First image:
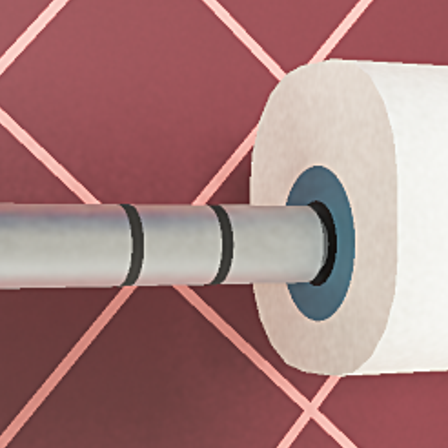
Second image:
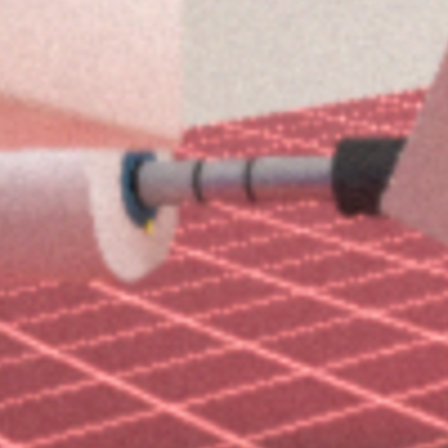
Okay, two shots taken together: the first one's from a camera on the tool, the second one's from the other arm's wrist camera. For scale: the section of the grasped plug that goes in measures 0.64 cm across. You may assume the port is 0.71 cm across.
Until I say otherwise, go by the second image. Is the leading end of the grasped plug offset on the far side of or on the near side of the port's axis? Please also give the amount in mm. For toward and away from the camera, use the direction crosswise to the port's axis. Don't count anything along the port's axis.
0.0 mm
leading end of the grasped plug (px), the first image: x=315, y=244
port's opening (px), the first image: x=316, y=243
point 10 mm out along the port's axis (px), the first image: x=206, y=243
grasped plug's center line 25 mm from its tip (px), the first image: x=22, y=245
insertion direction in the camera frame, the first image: [0.87, 0.01, 0.49]
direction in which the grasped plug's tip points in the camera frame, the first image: [0.87, 0.01, 0.49]
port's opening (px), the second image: x=141, y=184
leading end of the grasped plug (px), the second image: x=142, y=183
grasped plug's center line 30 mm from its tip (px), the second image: x=345, y=178
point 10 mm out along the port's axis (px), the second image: x=208, y=182
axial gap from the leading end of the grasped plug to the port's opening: 0.1 mm
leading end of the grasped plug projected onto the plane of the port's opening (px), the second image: x=141, y=183
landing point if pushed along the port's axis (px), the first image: x=316, y=244
